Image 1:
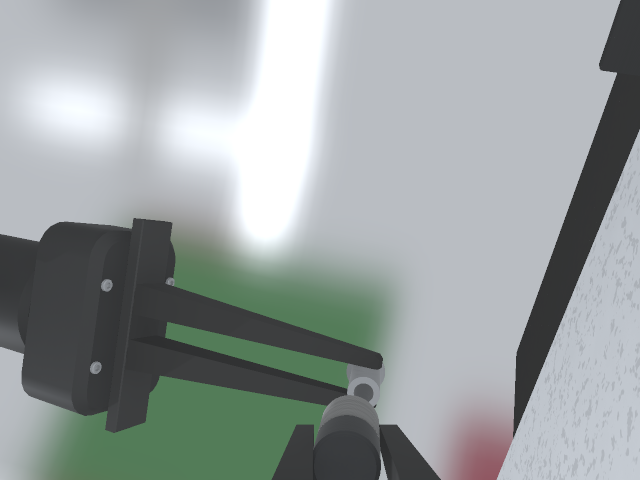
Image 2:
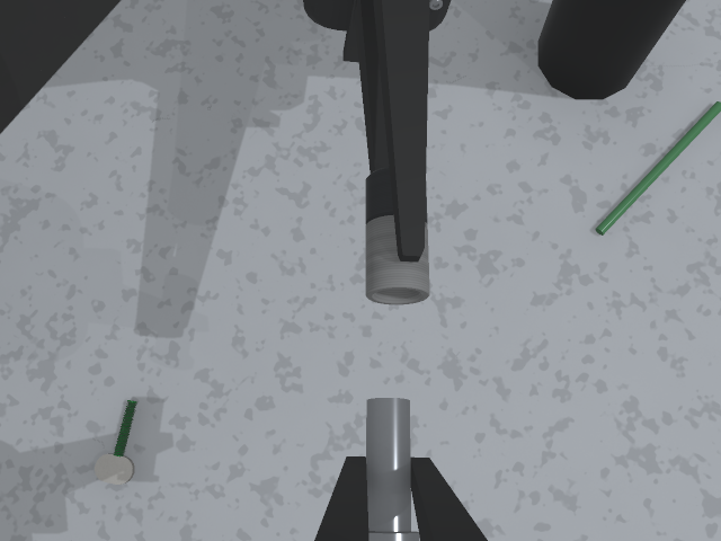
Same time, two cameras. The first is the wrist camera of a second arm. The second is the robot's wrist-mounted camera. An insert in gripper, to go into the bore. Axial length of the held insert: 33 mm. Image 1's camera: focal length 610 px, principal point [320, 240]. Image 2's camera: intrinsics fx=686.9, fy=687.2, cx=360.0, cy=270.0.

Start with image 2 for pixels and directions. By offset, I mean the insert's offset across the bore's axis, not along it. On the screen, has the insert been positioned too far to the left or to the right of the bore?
It has been positioned too far to the left.
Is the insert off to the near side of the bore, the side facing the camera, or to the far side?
far
